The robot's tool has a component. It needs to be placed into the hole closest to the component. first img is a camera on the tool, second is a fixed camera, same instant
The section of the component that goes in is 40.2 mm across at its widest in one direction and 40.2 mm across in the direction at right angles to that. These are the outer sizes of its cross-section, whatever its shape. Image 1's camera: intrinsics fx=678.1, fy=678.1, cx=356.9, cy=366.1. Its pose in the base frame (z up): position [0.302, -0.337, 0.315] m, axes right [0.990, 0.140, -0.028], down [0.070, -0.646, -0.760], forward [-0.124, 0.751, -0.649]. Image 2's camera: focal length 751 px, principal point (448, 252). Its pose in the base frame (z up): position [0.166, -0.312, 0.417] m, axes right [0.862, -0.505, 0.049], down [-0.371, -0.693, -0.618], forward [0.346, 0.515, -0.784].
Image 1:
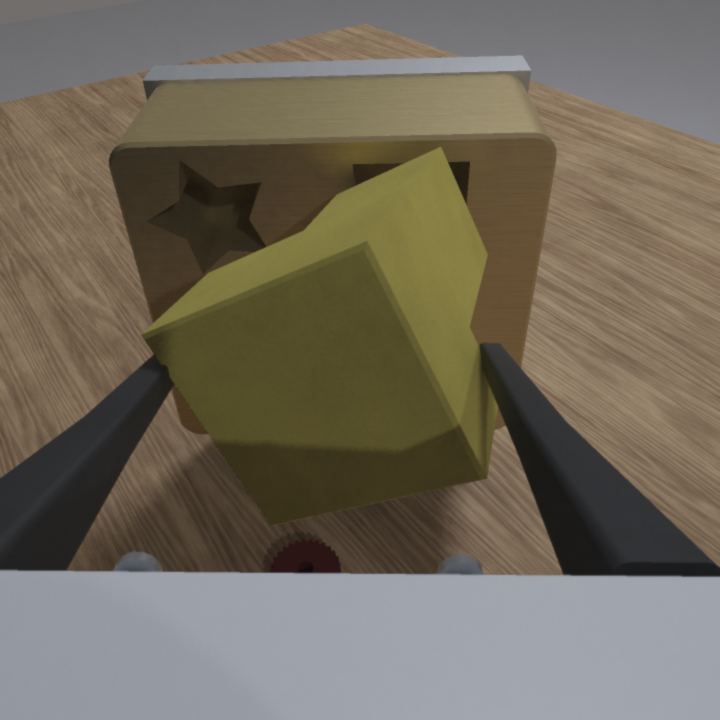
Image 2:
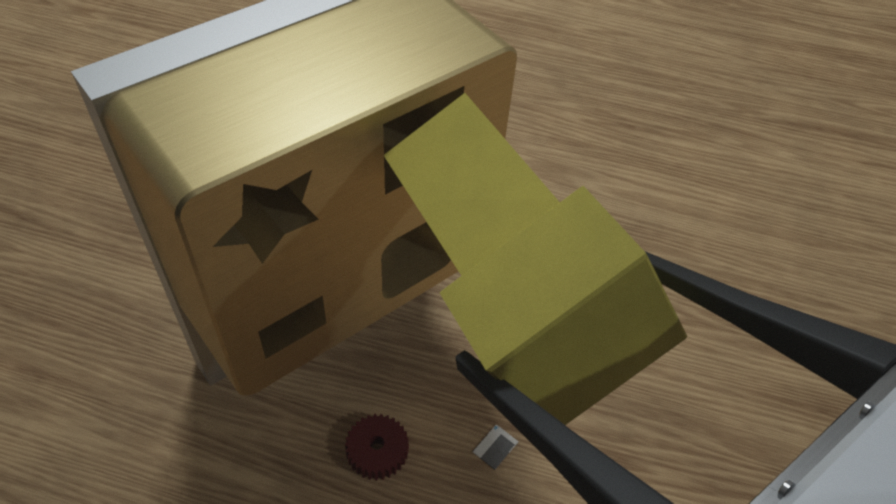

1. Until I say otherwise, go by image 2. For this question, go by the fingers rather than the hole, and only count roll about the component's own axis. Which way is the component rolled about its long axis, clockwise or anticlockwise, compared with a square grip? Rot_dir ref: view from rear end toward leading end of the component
Anticlockwise
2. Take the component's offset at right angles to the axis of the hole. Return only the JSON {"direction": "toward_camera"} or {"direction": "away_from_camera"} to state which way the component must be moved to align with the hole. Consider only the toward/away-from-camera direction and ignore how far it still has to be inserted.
{"direction": "away_from_camera"}
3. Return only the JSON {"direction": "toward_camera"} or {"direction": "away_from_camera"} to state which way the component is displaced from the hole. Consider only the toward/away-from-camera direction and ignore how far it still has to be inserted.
{"direction": "toward_camera"}
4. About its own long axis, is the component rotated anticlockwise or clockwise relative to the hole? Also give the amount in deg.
Anticlockwise, 27.3°
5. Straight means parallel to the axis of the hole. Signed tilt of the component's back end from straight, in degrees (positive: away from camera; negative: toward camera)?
-15.2°
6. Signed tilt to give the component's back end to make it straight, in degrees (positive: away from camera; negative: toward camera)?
+15.2°
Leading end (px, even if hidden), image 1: (412, 223)
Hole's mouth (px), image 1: (409, 215)
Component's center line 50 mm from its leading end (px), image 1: (380, 281)
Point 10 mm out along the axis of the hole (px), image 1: (411, 229)
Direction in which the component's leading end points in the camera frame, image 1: [0.25, -0.51, 0.82]
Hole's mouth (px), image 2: (423, 141)
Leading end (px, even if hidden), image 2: (445, 153)
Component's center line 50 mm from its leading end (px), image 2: (500, 226)
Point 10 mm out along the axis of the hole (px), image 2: (437, 155)
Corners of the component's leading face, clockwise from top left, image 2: (386, 153), (462, 95), (500, 152), (430, 205)
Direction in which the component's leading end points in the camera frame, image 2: [-0.41, -0.63, 0.66]
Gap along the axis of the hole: 14.9 mm
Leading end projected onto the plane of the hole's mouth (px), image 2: (424, 132)
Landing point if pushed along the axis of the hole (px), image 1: (410, 203)
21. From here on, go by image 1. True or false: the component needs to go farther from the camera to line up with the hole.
True
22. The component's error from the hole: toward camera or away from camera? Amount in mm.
Toward camera, 5.1 mm.
